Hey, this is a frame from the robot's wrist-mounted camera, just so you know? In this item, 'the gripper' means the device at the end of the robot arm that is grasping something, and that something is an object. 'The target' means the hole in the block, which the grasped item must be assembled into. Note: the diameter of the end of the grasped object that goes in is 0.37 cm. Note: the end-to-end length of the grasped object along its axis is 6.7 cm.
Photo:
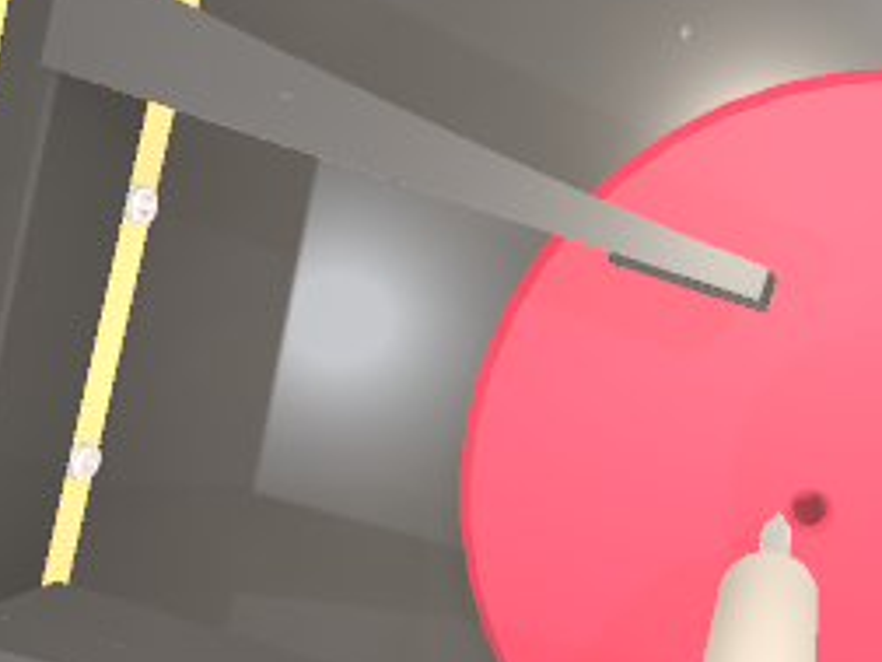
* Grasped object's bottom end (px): [778, 514]
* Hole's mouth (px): [809, 511]
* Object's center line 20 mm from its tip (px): [770, 584]
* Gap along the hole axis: 0.2 mm
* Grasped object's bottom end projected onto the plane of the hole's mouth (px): [778, 514]
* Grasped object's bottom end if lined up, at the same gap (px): [809, 512]

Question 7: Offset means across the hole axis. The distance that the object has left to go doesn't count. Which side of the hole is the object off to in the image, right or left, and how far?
Left, 4.1 mm

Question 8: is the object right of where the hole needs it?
no

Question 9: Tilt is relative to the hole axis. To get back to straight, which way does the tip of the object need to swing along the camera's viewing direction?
Away from the camera

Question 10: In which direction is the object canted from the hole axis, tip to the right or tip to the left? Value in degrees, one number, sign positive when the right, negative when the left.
7

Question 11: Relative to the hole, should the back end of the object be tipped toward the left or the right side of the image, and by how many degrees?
Toward the right side, 7 degrees
